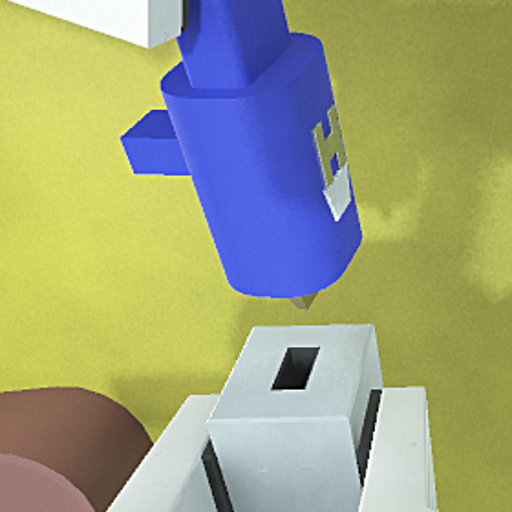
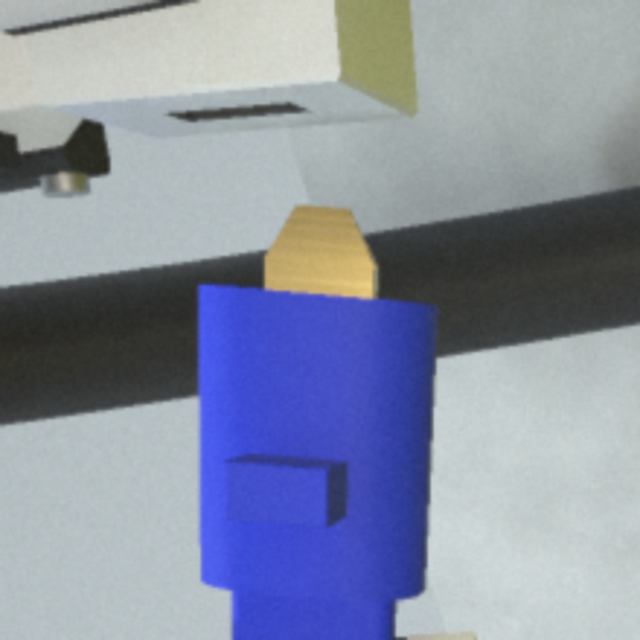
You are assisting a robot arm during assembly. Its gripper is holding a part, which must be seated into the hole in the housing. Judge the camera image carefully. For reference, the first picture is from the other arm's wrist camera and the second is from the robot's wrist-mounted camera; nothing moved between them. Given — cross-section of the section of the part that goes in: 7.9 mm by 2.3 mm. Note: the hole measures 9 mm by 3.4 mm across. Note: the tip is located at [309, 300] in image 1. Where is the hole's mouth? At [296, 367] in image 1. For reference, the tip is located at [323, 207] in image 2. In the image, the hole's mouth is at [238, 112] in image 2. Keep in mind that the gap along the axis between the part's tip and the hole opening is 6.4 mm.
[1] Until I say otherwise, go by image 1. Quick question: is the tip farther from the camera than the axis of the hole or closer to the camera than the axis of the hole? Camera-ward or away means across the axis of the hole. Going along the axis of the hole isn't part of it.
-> farther

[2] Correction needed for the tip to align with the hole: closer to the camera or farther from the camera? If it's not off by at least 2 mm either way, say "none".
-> closer

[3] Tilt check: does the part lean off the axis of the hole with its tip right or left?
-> right

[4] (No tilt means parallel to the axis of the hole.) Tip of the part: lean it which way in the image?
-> Left

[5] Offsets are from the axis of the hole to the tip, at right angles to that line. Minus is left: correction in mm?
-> -3 mm

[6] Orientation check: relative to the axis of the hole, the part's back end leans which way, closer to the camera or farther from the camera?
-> closer

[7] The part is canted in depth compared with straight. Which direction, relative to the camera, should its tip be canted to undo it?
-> Toward the camera

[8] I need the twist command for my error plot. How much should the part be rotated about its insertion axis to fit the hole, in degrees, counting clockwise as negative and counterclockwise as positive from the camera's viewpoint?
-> 11°

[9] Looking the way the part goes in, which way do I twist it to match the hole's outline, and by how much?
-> Counterclockwise, 11°

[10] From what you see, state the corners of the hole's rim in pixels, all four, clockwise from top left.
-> [290, 349], [317, 348], [303, 387], [274, 388]

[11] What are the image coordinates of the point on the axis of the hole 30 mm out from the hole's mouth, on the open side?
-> [238, 109]

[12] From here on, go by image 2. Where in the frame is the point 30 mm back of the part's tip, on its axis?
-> [315, 612]

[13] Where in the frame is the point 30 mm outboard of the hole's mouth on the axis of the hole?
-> [284, 536]

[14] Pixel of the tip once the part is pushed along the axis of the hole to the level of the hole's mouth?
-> [314, 110]

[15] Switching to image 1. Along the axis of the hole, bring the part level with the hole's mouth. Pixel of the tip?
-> [318, 346]

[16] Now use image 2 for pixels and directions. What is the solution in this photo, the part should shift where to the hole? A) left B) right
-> A

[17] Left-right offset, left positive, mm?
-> -5 mm
